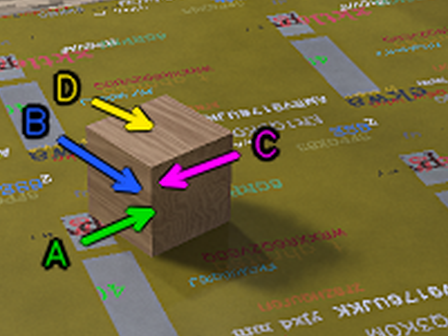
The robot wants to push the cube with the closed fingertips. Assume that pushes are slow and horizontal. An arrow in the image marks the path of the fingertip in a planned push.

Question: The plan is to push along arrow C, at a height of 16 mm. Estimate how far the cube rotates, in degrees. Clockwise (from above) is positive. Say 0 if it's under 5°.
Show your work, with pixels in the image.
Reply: The push goes from (235, 155) to (163, 182).
In the image, it goes mostly left.
The center of mass is at (158, 174). Projected to the push's height, it's at (158, 184).
The push's line passes through the center of mass.
Pushing left, through the center of mass, slides it with almost no turn.
Answer: 0
